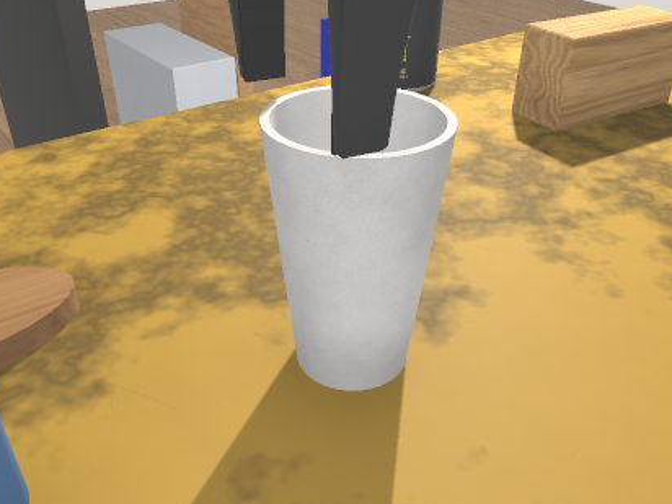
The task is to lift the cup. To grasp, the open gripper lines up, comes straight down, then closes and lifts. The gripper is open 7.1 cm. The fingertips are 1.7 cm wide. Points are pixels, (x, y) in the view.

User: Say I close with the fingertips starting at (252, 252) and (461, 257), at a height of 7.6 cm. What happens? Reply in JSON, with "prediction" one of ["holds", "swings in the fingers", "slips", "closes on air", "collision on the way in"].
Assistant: {"prediction": "slips"}
